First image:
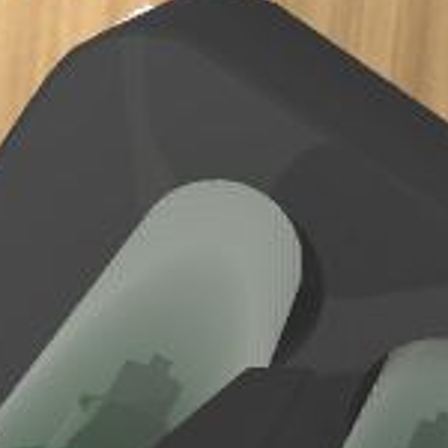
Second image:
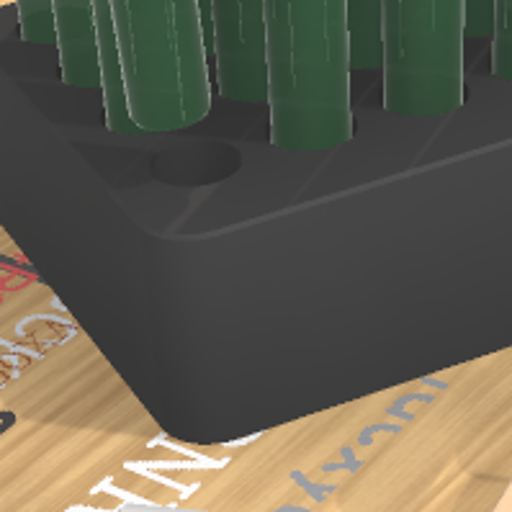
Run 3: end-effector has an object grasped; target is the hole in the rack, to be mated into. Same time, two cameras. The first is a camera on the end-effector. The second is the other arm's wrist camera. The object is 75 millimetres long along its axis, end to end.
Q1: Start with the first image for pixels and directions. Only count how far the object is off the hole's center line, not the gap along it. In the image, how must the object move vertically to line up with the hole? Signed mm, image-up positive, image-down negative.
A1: -3.7 mm
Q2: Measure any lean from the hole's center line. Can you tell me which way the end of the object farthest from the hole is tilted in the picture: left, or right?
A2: Right
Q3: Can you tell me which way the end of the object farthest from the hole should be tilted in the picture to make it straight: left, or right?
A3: Left
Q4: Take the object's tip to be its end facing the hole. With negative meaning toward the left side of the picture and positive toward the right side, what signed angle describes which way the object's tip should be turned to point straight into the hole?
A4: +4°
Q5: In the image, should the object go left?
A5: Yes
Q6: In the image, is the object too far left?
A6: No
